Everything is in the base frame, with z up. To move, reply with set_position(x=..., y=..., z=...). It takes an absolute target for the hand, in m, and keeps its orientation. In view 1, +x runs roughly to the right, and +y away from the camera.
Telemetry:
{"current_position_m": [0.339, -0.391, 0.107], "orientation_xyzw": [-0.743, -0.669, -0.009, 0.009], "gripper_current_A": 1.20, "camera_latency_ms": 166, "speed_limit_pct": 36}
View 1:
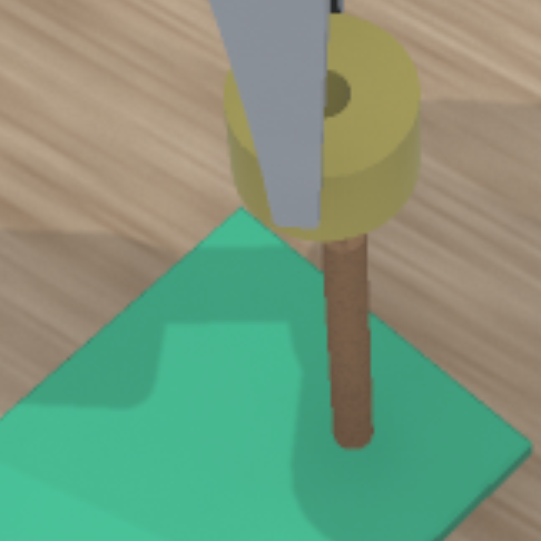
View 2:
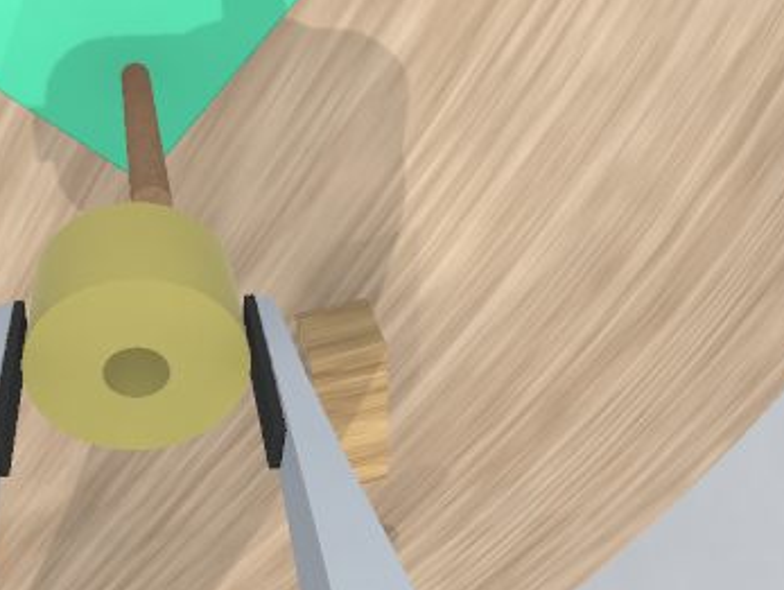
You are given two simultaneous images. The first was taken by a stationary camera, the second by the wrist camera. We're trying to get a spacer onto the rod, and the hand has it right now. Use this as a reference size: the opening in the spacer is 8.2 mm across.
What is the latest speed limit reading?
36%
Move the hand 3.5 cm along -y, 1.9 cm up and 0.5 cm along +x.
set_position(x=0.344, y=-0.426, z=0.126)
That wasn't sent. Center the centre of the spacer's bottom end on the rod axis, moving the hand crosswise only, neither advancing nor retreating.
set_position(x=0.341, y=-0.387, z=0.107)
